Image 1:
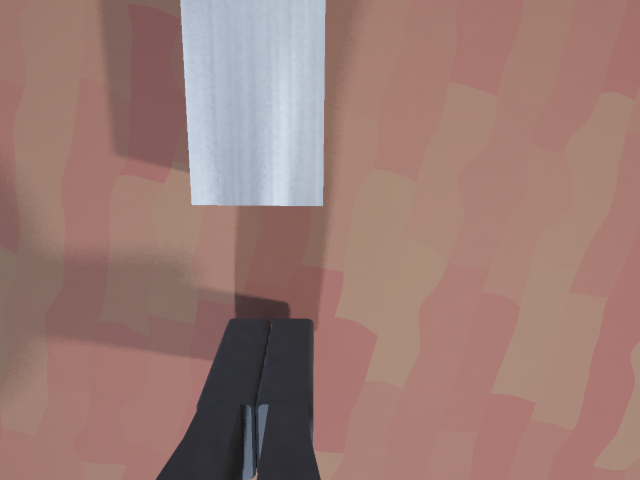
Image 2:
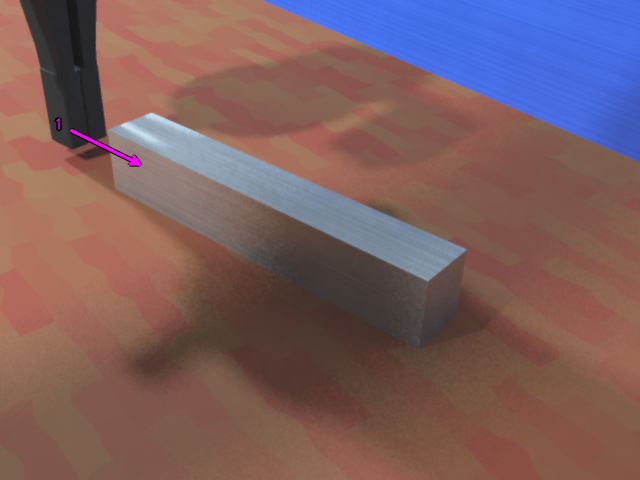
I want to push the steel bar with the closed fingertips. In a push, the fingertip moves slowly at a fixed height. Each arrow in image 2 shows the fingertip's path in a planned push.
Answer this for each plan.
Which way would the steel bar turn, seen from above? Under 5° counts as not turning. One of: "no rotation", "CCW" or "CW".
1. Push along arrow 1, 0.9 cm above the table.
no rotation
